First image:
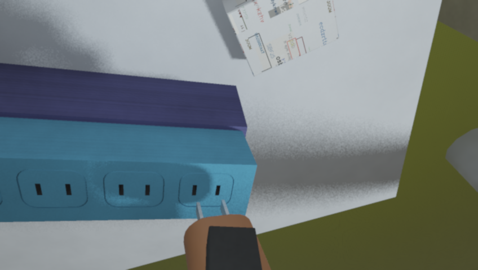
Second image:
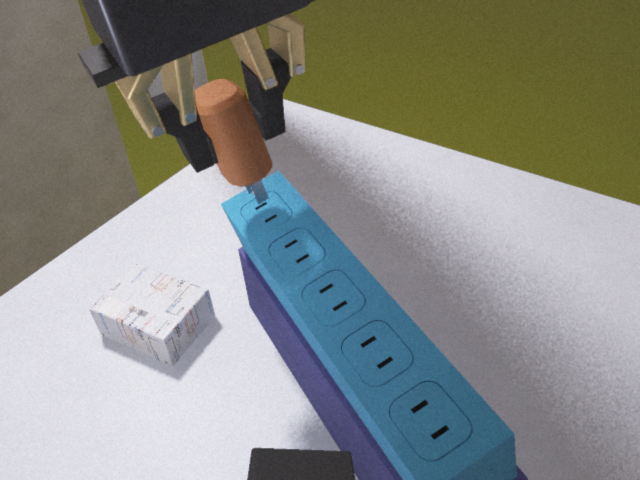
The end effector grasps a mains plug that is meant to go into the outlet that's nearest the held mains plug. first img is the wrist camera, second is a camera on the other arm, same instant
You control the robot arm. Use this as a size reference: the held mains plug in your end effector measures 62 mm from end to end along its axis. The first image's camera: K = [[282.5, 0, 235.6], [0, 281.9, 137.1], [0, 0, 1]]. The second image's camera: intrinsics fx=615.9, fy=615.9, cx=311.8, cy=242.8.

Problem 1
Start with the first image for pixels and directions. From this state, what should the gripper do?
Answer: Tilt the mains plug's back end 5 degrees left and 3 degrees to the near side, pivoting on its tip. Move the mains plug 0.0008 m left. Then push it straight in.
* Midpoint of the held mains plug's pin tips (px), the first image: (209, 205)
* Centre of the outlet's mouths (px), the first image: (206, 190)
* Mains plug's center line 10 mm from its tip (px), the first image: (214, 219)
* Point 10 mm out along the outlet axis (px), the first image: (208, 203)
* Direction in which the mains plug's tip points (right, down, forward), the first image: [-0.28, -0.52, 0.81]
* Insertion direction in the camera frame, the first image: [-0.18, -0.49, 0.85]
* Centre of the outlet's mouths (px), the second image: (265, 212)
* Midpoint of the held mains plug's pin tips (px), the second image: (258, 196)
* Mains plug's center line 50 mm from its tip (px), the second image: (223, 114)
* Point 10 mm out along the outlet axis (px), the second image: (259, 198)
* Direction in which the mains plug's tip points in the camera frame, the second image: [0.28, 0.72, 0.63]
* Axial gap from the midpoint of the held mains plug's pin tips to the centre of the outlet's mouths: 0.0114 m
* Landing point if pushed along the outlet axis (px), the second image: (265, 211)
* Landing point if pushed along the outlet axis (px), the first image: (207, 190)
